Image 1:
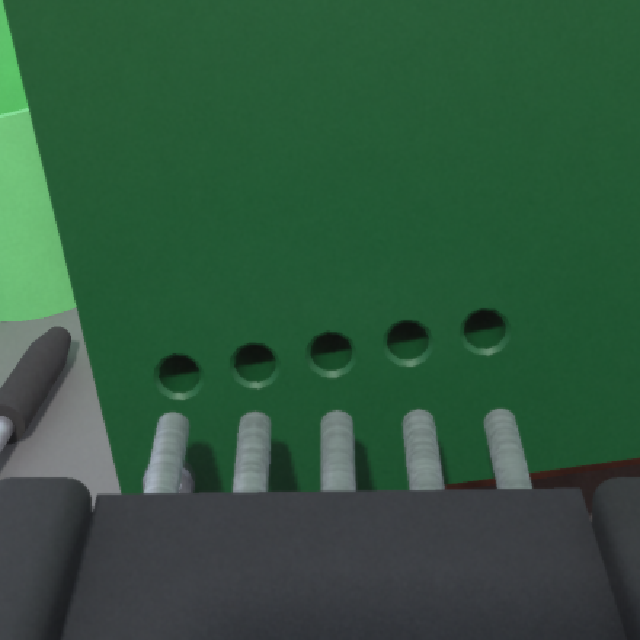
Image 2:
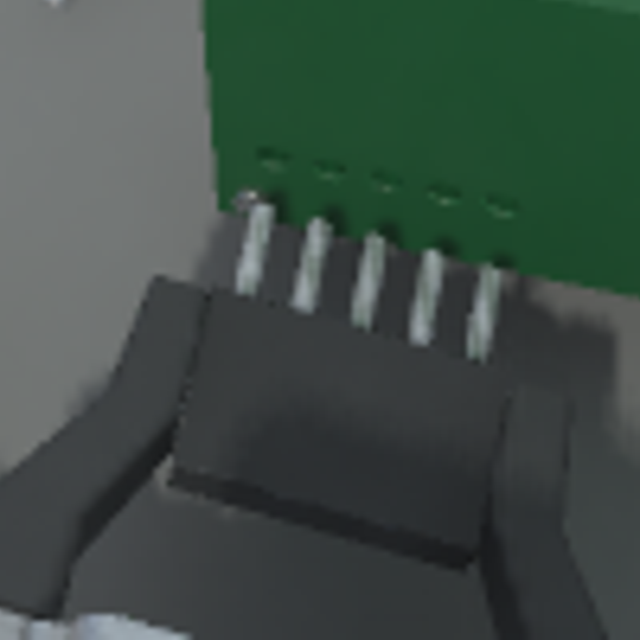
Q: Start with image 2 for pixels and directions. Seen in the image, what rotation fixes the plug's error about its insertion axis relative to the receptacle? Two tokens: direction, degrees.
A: anticlockwise 9
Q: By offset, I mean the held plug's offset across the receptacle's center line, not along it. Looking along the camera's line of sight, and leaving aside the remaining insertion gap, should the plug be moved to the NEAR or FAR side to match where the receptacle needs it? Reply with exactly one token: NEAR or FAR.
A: NEAR
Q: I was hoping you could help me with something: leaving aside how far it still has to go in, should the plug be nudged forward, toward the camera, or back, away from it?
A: forward
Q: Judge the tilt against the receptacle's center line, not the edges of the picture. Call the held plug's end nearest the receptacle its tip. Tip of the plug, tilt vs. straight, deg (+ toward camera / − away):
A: 6°
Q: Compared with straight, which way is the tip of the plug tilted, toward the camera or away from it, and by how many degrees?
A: Toward the camera, 6°
